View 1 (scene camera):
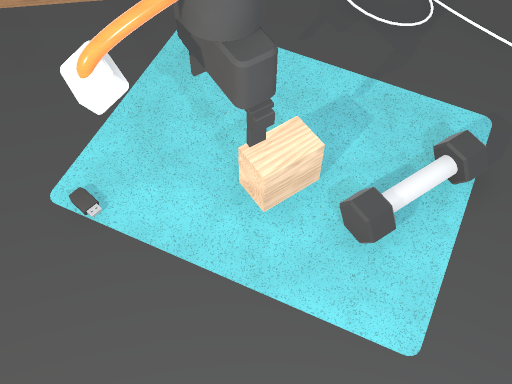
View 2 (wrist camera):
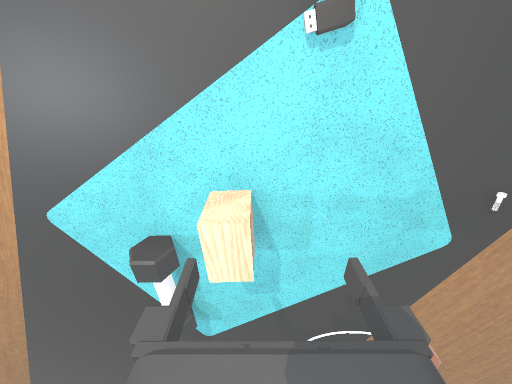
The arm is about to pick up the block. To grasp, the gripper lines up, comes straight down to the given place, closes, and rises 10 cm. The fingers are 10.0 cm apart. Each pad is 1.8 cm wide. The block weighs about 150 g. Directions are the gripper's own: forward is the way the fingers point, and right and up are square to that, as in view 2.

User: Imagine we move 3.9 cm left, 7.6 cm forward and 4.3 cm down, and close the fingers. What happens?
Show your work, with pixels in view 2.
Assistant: Open fingertips: [185, 240] and [276, 240]
Their height above the table: 4.1 cm
Way in: clear.
The fingers overlap it by 2.4 cm from their tips.
Width at the pads: 4.8 cm
Once gripped, the pads press on it head-on.
Weight: about 150 g
Center of mass: [231, 234], 0.2 cm horizontally from the middle of where it's gripped
The pads can hold that.
Answer: It's held firmly, and lifts cleanly.
